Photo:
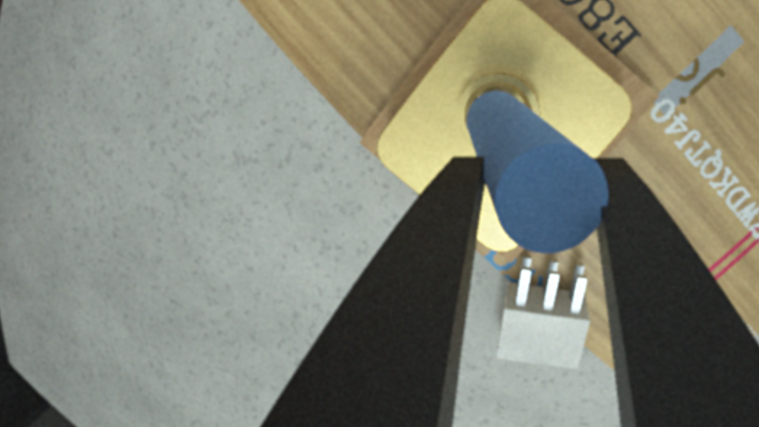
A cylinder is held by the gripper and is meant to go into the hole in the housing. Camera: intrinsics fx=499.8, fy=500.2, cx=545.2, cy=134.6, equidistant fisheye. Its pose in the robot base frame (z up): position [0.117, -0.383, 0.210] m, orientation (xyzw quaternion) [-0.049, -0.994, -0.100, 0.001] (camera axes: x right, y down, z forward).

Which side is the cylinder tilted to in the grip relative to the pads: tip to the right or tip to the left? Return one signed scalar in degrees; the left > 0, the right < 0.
+11
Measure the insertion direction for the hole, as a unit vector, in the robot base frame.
[0.00, 0.00, -1.00]
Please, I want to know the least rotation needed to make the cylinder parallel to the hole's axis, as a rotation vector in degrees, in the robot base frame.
[1, 11, 0]
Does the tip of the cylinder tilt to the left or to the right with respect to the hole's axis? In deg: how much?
11 deg left
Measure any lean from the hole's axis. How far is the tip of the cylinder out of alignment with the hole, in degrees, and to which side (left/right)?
11 degrees, left
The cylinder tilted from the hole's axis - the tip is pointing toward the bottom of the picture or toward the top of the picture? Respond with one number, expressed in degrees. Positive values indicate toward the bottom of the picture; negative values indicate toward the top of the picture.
0
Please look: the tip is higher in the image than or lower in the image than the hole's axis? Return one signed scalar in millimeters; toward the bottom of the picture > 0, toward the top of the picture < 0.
0.0
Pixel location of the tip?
[496, 120]
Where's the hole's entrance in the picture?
[498, 116]
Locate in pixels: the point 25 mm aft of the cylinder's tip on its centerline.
[506, 135]
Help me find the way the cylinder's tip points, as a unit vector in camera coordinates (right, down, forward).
[-0.21, -0.19, 0.96]
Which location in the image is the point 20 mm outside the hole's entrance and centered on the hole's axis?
[492, 126]
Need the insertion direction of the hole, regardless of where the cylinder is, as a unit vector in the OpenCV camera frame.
[-0.01, -0.20, 0.98]
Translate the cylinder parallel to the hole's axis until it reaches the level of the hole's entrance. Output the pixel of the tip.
[498, 115]
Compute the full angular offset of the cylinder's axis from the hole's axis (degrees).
11
